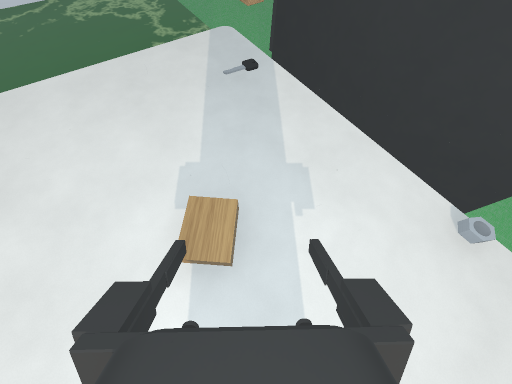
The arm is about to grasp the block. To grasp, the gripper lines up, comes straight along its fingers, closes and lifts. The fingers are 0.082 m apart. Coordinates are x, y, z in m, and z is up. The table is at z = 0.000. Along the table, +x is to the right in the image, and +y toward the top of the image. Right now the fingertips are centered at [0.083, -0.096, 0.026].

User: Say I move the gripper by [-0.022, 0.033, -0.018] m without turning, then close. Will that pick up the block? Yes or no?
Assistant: Yes

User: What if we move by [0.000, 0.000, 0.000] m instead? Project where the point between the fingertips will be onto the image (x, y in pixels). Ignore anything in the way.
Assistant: [248, 245]

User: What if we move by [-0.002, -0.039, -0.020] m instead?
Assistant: [244, 312]

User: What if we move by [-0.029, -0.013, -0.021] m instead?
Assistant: [207, 270]
